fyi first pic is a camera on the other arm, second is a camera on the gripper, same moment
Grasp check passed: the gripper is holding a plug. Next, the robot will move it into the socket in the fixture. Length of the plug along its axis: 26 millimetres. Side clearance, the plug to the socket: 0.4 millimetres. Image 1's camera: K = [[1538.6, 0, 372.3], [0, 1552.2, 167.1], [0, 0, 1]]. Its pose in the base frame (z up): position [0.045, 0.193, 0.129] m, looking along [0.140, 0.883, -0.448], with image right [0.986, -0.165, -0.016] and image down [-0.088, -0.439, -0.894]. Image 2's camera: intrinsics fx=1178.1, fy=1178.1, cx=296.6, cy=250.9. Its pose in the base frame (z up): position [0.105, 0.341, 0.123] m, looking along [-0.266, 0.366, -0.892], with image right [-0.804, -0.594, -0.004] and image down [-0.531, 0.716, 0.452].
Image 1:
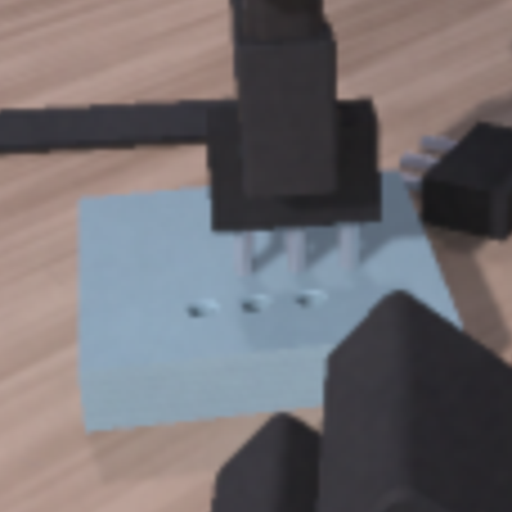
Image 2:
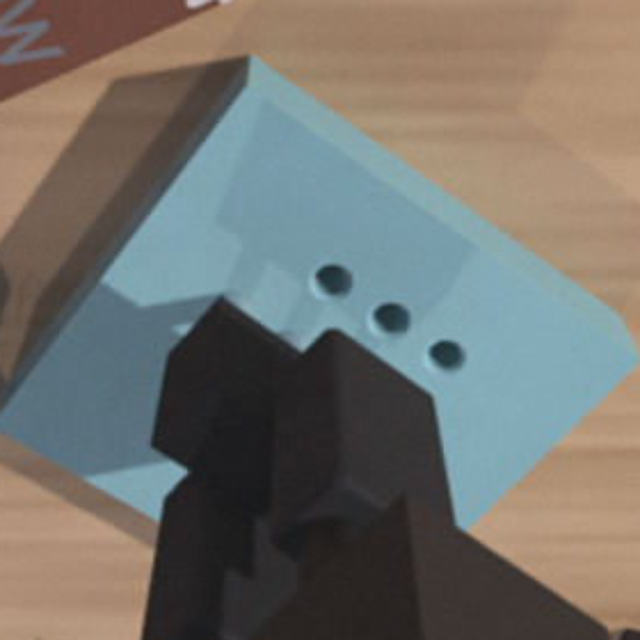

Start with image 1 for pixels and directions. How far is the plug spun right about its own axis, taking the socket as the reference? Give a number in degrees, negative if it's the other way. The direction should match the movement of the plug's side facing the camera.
-3

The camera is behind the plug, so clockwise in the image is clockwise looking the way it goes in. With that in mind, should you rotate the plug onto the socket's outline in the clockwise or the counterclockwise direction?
Rotate it in the counterclockwise direction.

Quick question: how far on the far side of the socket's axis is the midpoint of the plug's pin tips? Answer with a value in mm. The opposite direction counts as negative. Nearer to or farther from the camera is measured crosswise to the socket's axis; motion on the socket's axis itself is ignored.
9

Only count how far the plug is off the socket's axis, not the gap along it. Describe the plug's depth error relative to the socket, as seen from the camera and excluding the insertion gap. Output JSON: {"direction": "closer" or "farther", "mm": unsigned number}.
{"direction": "farther", "mm": 9}

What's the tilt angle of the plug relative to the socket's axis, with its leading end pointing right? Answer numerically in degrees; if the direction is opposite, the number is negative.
0
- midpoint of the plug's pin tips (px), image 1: [297, 267]
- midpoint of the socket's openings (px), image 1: [257, 303]
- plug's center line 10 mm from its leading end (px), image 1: [294, 209]
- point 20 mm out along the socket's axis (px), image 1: [250, 181]
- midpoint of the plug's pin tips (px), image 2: [290, 343]
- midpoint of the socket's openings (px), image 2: [388, 320]
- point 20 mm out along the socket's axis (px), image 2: [402, 426]
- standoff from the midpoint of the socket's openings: 0 mm
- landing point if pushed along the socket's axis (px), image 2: [290, 342]
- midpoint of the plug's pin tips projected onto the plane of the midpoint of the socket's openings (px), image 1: [297, 268]
